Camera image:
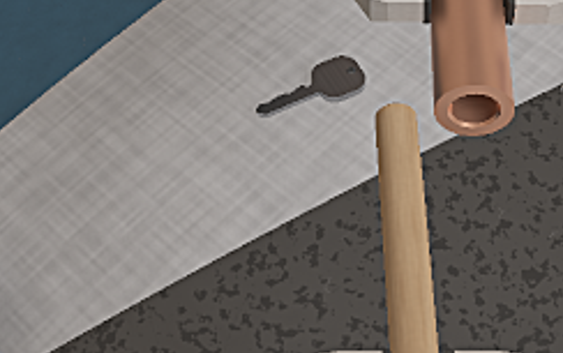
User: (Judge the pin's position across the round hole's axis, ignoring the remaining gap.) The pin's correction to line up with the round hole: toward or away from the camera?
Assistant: Away

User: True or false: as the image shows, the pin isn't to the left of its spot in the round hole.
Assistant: False

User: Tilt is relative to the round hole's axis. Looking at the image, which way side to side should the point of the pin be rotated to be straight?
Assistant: Right
